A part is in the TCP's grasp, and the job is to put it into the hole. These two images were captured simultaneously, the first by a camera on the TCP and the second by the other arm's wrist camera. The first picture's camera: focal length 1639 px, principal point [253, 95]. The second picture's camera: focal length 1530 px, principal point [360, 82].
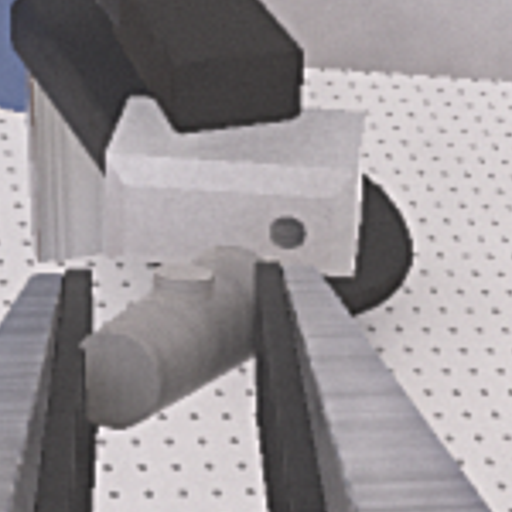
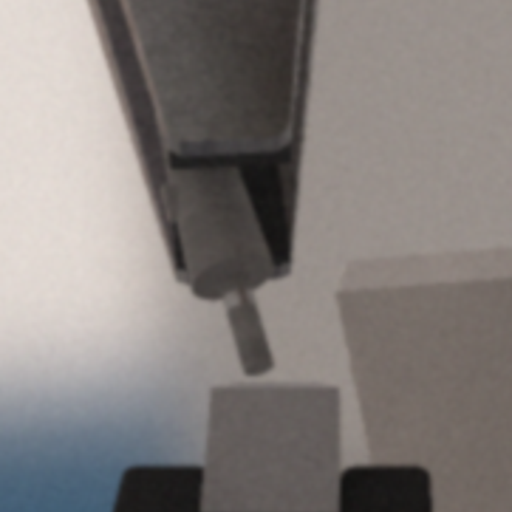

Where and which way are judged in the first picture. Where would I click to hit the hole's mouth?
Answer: [287, 233]
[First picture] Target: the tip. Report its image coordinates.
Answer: [274, 274]
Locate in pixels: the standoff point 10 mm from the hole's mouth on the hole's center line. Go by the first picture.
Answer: [277, 284]
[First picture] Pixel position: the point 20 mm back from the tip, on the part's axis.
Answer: [195, 326]
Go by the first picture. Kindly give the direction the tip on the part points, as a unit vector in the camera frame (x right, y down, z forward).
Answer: [0.33, -0.11, 0.94]
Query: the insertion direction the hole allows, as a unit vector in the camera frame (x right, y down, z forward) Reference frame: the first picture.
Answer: [0.11, -0.42, 0.90]
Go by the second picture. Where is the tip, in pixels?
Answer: [259, 369]
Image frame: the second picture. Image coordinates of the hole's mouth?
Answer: [285, 476]
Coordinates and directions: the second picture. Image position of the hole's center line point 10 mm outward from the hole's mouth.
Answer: [288, 398]
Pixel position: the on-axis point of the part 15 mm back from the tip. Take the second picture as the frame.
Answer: [226, 255]
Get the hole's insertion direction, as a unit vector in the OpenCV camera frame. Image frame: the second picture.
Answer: [0.00, 0.68, -0.73]
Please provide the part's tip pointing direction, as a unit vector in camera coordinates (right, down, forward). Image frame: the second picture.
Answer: [0.29, 0.80, -0.53]
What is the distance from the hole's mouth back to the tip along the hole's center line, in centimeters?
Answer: 1.40
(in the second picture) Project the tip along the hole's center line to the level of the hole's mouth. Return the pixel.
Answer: [252, 476]
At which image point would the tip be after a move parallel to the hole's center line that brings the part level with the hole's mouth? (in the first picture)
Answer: [288, 202]
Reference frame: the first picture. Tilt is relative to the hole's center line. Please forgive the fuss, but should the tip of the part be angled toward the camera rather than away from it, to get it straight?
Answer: Yes
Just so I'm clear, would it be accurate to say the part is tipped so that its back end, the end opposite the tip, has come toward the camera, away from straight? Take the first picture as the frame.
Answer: Yes
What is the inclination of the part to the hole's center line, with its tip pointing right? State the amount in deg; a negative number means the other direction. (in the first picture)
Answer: +15.6
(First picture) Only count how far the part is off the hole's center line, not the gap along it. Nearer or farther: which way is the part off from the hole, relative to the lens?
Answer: Nearer
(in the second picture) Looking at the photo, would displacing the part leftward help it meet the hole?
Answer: No
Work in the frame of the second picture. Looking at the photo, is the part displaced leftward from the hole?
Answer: Yes
